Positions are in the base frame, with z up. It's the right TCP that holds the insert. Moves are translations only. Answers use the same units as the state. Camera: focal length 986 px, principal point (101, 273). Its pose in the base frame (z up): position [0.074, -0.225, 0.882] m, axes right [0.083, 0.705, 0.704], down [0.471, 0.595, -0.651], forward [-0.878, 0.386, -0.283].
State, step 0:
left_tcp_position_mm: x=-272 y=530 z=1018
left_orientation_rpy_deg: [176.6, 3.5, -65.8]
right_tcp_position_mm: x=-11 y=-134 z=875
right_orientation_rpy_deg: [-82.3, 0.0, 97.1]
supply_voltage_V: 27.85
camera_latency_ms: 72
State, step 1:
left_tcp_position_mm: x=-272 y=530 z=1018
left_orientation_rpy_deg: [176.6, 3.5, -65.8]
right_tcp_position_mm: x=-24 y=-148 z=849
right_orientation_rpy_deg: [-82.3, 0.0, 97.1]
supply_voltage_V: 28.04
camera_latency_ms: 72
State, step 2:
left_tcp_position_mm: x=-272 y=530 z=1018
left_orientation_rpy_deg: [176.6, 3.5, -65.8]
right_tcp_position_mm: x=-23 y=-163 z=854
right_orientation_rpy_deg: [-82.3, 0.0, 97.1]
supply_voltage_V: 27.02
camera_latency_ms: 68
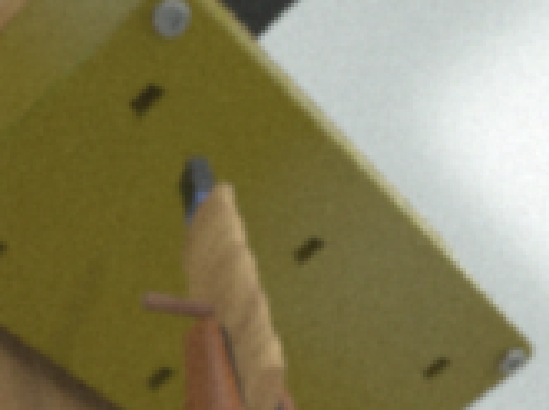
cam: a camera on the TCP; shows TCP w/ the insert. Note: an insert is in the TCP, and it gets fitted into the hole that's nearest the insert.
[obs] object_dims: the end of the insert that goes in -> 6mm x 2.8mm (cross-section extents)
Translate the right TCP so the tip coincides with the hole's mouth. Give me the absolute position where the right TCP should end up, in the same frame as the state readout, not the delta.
x=-43 y=-169 z=854

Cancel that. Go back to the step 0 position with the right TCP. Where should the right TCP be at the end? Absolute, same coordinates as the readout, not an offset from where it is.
x=-11 y=-134 z=875
